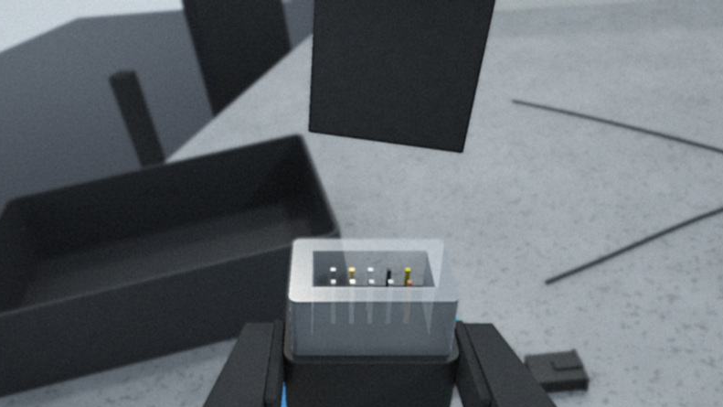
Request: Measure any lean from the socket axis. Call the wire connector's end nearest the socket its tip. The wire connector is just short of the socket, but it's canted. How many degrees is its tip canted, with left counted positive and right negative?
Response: +4°

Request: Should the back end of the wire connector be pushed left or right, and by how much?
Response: Left, 4°

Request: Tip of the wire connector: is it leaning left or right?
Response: Left.

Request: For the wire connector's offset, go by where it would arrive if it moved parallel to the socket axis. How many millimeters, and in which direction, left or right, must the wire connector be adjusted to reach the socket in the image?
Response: 1 mm, left

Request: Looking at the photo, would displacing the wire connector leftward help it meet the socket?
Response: Yes

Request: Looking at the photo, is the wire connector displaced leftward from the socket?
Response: No

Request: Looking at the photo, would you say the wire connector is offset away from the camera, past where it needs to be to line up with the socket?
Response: No

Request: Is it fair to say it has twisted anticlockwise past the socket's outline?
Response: No

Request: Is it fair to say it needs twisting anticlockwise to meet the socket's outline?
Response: Yes

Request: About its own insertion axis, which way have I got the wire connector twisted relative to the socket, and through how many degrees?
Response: Clockwise, through 11 degrees.
